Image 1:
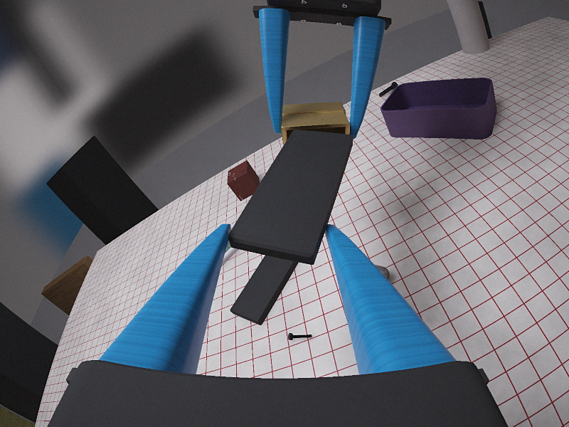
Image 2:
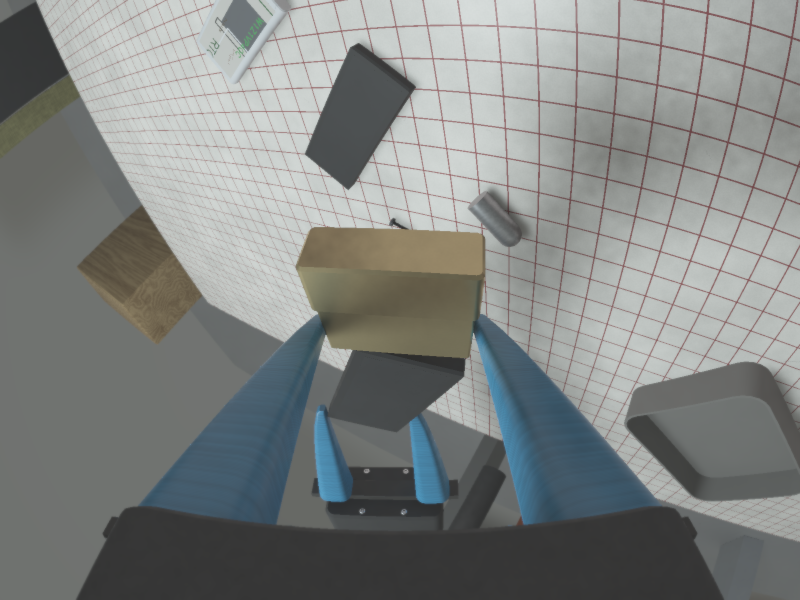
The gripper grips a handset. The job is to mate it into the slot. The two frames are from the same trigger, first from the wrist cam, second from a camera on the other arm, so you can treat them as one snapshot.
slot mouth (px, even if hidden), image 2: (401,335)
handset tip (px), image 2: (413,353)

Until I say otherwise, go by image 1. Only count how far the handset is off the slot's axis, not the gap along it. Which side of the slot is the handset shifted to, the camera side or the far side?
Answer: The camera side, 1.8 mm.

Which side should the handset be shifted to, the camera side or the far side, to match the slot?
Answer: The far side, 1.8 mm.

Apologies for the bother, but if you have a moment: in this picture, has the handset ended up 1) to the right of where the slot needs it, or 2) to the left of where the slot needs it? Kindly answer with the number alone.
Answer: 1

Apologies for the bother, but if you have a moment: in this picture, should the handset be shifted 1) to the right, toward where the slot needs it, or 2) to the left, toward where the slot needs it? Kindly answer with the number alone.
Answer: 2

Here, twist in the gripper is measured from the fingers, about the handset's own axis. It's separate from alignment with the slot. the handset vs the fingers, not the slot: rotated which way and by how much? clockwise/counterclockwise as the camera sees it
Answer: counterclockwise, 8°

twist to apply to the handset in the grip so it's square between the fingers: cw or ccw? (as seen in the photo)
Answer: cw
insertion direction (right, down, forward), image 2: [-0.07, -0.60, -0.80]
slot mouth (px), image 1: (316,134)
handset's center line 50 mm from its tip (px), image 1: (306,172)

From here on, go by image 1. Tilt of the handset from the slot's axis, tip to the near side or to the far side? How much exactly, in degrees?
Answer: near side, 1°
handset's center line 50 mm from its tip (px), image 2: (386,389)

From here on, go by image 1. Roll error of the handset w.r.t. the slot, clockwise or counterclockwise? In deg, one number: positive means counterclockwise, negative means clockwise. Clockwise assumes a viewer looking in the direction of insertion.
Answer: 1

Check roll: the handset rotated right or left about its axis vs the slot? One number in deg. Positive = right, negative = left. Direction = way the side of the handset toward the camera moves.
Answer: -1
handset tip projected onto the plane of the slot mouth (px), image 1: (322,130)
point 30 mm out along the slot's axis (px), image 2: (405,369)
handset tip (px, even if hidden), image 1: (323,135)

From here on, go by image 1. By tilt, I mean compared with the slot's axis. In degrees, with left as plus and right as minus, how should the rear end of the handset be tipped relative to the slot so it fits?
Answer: -20°

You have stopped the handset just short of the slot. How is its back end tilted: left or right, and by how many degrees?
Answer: Left, 20°
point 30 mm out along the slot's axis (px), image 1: (319,151)

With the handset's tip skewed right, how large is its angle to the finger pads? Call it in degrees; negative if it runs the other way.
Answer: 20
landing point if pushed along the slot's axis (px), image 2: (412,342)
